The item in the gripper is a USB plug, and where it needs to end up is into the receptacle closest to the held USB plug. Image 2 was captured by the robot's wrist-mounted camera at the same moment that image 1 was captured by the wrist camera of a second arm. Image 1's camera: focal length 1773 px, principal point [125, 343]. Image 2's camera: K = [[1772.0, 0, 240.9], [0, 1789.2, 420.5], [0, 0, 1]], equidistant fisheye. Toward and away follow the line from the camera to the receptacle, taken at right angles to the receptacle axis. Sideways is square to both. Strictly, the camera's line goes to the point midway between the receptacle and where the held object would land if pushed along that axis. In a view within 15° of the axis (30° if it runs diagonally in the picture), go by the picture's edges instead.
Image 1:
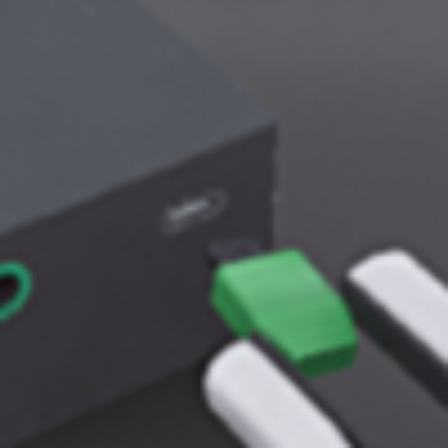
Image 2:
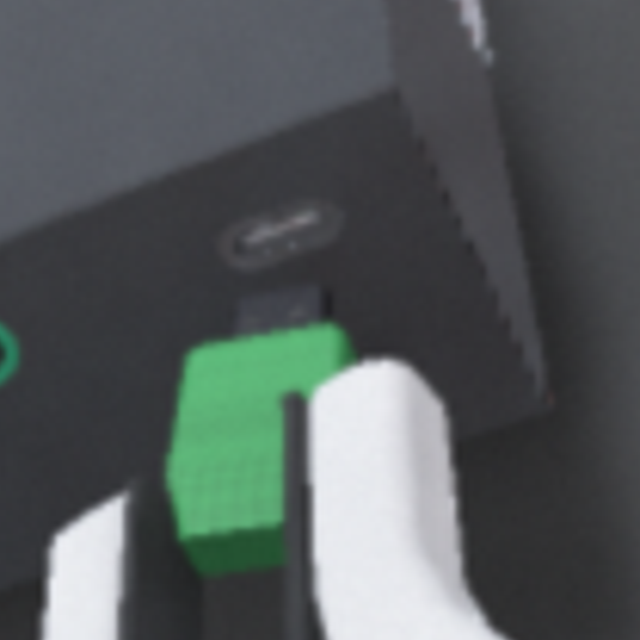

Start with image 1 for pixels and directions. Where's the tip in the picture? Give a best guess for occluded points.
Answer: [229, 245]
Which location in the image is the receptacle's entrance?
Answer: [193, 212]
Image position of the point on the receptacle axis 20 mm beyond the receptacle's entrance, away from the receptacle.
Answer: [278, 292]
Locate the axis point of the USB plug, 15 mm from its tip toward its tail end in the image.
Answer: [284, 311]
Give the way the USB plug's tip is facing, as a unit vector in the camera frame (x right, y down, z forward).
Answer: [-0.44, -0.61, 0.66]
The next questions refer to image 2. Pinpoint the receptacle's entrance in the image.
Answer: [280, 234]
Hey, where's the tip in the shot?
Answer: [282, 300]
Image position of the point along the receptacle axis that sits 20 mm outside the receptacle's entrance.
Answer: [284, 398]
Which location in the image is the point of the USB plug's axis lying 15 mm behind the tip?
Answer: [265, 437]
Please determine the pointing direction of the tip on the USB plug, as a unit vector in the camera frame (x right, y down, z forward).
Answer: [0.10, -0.72, 0.68]
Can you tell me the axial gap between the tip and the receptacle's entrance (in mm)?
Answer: 9 mm
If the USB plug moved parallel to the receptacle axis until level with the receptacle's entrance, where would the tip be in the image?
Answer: [280, 233]
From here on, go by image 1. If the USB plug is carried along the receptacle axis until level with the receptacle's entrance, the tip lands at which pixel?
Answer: [193, 211]
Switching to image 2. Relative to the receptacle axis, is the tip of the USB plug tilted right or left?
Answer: right
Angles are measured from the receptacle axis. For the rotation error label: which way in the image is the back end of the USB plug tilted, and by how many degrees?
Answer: Left, 6°
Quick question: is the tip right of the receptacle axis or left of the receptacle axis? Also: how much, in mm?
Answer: 0 mm
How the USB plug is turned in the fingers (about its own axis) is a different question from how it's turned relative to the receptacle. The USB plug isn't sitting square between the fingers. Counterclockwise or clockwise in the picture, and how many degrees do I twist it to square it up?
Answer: Counterclockwise, 19°
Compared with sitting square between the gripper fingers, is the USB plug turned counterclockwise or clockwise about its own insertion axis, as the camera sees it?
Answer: Clockwise
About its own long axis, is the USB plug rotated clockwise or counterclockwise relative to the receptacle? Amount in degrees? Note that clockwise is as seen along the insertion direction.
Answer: clockwise, 7°
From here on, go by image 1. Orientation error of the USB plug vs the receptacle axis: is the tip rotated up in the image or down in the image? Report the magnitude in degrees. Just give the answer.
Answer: up, 5°
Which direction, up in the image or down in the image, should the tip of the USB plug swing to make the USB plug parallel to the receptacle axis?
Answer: down
